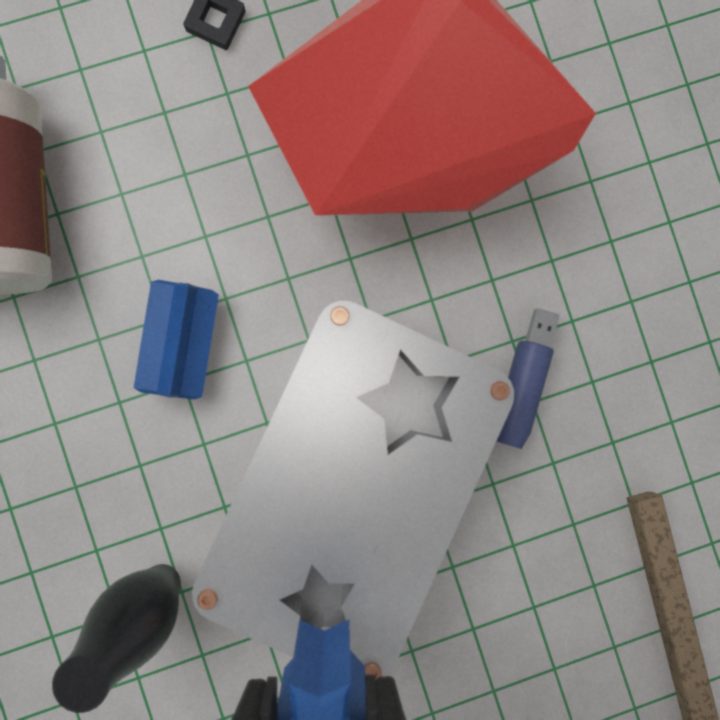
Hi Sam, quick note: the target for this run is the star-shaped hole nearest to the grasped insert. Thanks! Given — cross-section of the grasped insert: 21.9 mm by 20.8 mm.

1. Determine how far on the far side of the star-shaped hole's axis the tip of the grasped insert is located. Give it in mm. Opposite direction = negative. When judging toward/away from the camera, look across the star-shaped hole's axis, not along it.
7

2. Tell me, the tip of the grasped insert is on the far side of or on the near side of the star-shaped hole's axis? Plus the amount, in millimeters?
far side, 7 mm

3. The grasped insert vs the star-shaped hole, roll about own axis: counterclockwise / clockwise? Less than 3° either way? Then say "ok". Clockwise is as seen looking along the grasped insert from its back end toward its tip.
counterclockwise

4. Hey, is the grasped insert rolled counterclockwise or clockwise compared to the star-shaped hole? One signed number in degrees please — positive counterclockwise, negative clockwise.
25

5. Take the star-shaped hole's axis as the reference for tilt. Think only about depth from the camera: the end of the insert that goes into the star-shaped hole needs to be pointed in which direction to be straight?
Away from the camera

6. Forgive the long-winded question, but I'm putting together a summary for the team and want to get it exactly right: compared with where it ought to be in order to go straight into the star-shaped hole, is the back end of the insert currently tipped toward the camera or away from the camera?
Away

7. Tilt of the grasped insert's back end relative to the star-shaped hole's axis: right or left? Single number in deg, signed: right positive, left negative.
-1

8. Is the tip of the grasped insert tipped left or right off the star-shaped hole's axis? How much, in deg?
right, 1°
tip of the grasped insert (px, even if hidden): (324, 651)
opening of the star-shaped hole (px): (319, 604)
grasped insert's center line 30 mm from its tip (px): (321, 711)
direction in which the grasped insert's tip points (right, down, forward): [-0.02, -0.01, 1.00]
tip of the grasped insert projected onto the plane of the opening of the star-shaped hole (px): (325, 629)
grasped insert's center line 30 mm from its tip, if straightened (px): (324, 706)
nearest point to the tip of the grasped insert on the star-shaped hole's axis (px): (318, 624)
